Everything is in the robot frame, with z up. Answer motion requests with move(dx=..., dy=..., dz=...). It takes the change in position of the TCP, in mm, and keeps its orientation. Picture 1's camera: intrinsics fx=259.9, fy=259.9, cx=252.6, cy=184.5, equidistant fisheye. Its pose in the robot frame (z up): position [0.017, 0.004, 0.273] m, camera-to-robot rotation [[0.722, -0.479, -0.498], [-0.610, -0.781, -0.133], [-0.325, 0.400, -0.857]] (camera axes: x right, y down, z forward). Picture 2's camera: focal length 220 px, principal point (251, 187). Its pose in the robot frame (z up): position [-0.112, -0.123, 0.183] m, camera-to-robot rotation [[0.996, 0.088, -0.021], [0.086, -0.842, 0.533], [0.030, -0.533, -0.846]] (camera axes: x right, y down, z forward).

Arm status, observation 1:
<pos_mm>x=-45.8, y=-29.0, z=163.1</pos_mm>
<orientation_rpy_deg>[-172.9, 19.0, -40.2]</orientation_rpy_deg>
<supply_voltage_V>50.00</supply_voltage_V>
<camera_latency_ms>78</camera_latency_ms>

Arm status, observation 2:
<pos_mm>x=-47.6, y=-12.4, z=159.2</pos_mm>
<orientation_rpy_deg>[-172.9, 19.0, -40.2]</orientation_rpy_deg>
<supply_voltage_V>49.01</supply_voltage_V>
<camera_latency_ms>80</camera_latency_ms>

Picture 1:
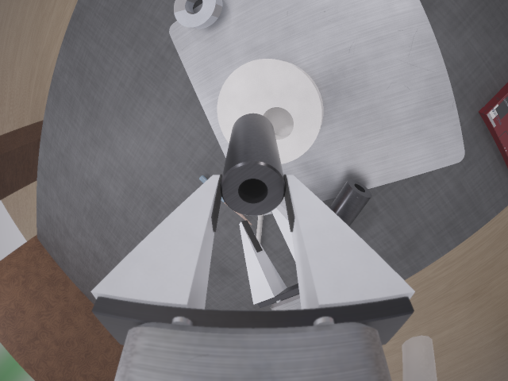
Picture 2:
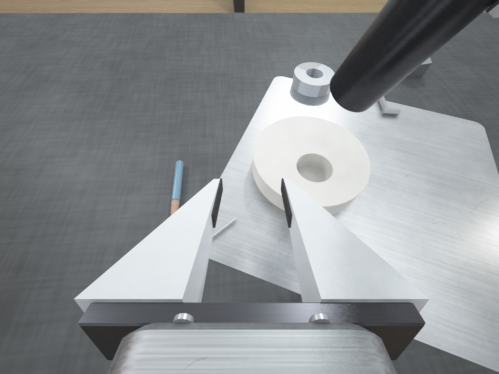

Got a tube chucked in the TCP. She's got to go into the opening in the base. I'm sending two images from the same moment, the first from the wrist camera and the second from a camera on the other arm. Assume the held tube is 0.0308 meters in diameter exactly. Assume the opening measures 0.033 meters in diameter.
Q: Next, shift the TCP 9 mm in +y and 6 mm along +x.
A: move(dx=6.0, dy=9.0, dz=0.0)
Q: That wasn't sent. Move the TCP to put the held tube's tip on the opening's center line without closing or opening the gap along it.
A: move(dx=-4.2, dy=-4.9, dz=0.0)
